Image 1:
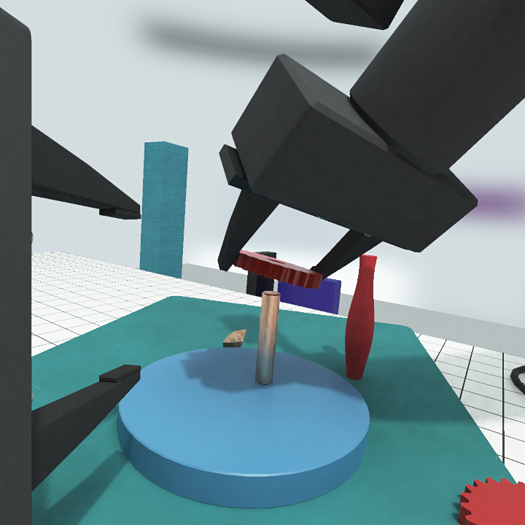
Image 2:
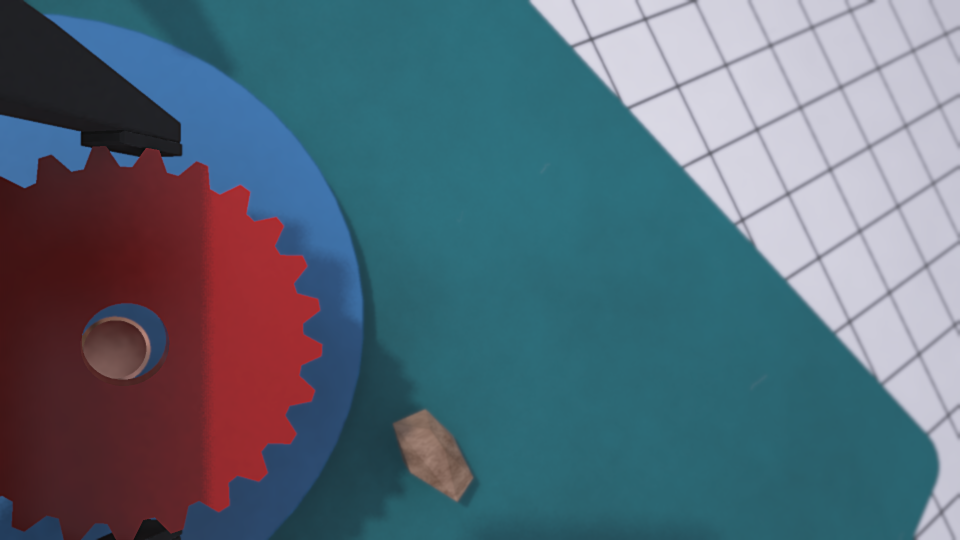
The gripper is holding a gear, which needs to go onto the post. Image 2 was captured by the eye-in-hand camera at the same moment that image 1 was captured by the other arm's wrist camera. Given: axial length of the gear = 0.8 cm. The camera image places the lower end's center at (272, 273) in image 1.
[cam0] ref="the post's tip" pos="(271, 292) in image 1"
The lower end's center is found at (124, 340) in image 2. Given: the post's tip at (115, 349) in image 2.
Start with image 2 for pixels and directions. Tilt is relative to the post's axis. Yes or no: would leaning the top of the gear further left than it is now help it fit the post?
no
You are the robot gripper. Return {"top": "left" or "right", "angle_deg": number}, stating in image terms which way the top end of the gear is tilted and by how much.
{"top": "left", "angle_deg": 3}
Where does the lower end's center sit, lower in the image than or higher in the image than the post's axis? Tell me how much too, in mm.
0 mm
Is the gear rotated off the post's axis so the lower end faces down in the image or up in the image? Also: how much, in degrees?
Up, 12 degrees
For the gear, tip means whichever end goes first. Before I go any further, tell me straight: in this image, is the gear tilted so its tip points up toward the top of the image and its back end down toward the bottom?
Yes
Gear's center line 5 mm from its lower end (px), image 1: (274, 266)
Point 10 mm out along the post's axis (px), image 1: (272, 276)
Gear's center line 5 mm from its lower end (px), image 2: (125, 342)
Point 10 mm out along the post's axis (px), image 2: (120, 341)
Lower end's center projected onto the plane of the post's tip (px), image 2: (118, 348)
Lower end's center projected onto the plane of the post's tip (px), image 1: (270, 292)
